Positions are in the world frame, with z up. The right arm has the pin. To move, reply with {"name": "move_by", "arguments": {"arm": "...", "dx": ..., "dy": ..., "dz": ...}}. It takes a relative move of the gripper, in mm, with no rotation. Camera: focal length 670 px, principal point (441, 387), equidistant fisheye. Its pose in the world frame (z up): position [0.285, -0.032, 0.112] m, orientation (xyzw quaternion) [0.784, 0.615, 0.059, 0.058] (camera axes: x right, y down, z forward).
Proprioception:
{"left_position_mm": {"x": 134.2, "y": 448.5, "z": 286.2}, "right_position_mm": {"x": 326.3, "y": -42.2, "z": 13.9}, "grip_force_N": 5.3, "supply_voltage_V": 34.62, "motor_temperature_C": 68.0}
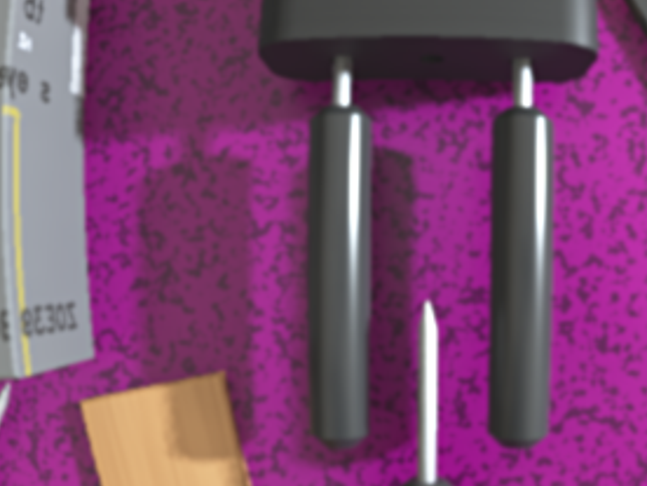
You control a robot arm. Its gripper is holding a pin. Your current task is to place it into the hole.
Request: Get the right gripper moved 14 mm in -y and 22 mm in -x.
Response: {"name": "move_by", "arguments": {"arm": "right", "dx": -22.0, "dy": -14.0, "dz": 0.0}}
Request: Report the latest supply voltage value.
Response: 34.62 V
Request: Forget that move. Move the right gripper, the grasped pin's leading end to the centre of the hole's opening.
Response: {"name": "move_by", "arguments": {"arm": "right", "dx": -35.4, "dy": 9.3, "dz": -5.0}}
